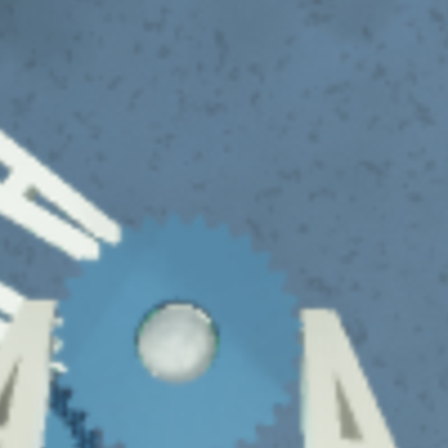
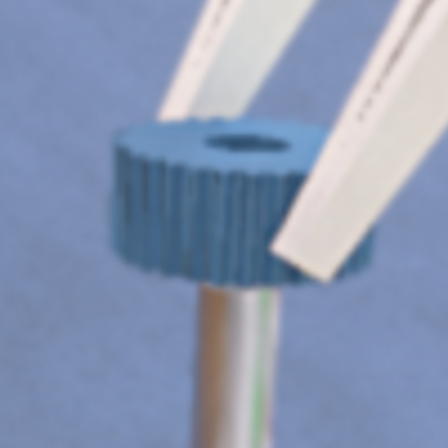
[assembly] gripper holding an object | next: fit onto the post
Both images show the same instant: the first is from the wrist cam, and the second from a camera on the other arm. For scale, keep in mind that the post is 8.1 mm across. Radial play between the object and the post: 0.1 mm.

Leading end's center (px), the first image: [176, 344]
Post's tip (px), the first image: [176, 345]
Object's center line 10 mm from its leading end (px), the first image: [177, 340]
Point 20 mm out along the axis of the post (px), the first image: [177, 338]
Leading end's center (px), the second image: [240, 251]
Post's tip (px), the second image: [239, 279]
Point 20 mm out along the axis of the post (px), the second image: [250, 70]
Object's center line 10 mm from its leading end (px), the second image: [246, 148]
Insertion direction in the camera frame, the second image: [-0.05, 0.91, 0.40]
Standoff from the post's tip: 2.8 mm
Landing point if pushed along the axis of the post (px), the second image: [239, 279]
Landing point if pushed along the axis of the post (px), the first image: [176, 345]
